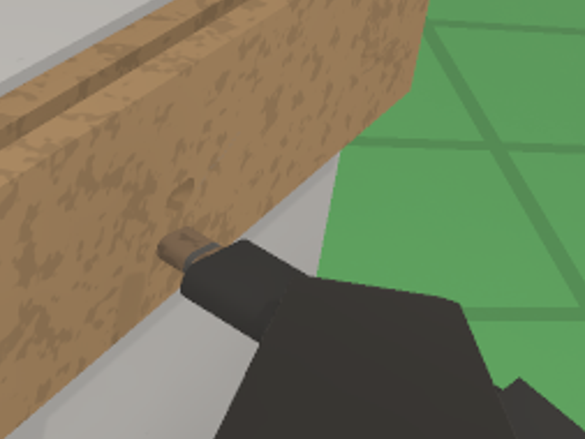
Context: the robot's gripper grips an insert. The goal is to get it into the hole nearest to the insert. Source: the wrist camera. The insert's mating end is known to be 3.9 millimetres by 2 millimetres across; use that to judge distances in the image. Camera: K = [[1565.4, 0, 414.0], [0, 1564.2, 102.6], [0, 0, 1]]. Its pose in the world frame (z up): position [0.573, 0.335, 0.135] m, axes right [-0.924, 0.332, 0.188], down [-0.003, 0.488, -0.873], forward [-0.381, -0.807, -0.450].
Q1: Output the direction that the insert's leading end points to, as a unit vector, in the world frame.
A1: [0.57, -0.82, 0.00]

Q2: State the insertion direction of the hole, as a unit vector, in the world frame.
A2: [0.72, -0.69, 0.00]

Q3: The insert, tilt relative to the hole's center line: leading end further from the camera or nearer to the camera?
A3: further

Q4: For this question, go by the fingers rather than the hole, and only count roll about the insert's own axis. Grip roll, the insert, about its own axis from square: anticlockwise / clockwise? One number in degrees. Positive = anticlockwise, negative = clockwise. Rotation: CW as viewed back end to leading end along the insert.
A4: -2

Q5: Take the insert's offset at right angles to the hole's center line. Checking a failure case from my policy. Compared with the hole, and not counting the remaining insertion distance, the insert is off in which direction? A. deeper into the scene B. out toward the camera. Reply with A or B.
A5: B

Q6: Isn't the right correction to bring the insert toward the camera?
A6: No

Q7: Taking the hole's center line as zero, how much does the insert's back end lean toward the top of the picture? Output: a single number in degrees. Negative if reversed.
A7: -7

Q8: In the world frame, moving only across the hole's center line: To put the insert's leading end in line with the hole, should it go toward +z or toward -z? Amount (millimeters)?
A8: 0 mm

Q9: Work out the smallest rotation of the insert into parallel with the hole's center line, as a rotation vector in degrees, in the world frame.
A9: [0, 0, 12]
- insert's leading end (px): [173, 241]
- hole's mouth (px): [179, 197]
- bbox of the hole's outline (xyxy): [165, 177, 194, 216]
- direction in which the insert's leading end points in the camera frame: [-0.80, -0.40, 0.45]
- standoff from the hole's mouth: 3 mm
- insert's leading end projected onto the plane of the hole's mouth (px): [142, 228]
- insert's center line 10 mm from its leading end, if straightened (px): [284, 289]
